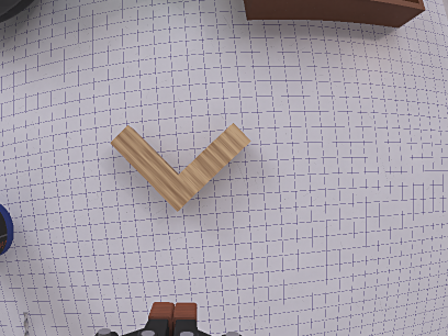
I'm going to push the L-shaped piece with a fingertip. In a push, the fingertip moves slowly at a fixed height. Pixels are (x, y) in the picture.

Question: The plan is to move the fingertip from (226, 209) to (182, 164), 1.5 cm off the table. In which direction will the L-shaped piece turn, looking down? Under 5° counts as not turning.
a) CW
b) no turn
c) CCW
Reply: b
